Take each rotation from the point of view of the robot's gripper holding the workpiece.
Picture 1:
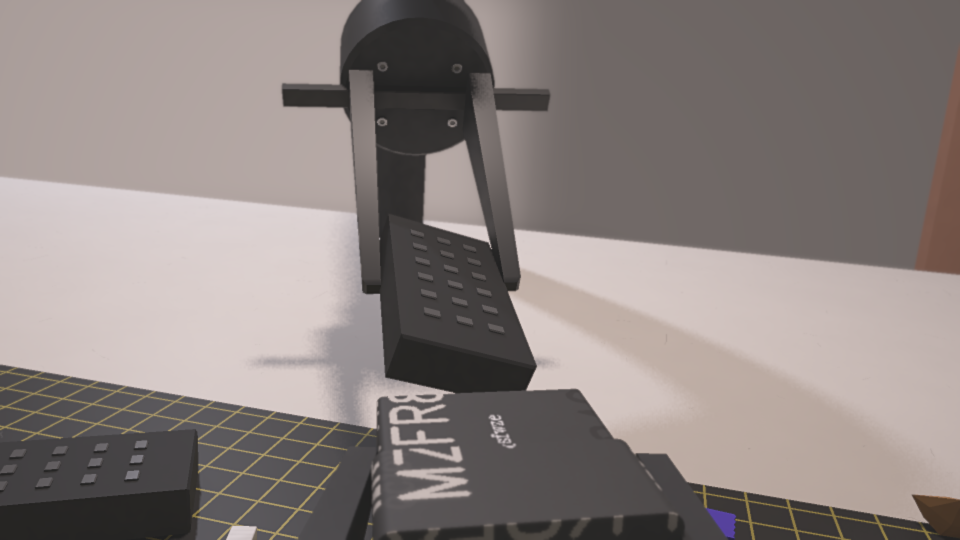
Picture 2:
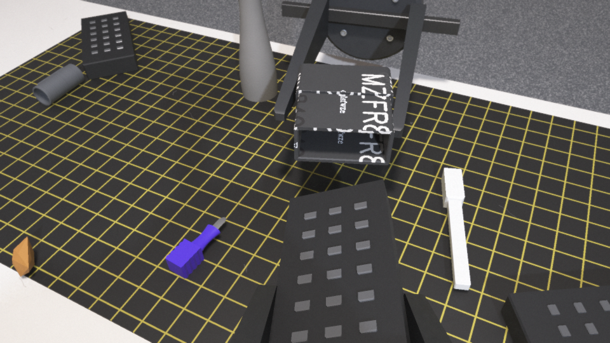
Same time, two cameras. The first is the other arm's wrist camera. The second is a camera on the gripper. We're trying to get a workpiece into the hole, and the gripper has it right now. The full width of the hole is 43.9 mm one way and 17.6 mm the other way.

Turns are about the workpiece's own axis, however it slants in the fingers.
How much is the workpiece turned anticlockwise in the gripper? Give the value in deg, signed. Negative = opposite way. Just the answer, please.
17

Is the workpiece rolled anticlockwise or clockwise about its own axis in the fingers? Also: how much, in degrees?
anticlockwise, 17 deg
